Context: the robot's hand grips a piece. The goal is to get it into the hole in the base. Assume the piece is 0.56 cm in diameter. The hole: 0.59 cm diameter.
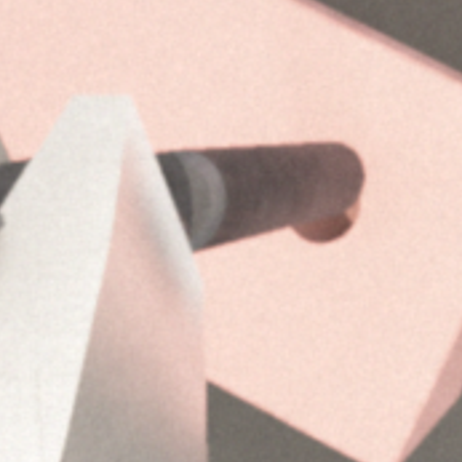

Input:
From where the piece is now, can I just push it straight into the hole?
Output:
No. Shift the piece 1.9 mm toward the bottom of the picture and 1.1 mm away from the viewer. Then slide it straight in.
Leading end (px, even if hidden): (331, 178)
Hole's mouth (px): (322, 204)
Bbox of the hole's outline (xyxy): [285, 165, 360, 244]
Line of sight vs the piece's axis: 16°
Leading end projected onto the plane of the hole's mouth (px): (335, 177)
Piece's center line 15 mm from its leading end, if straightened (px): (268, 183)
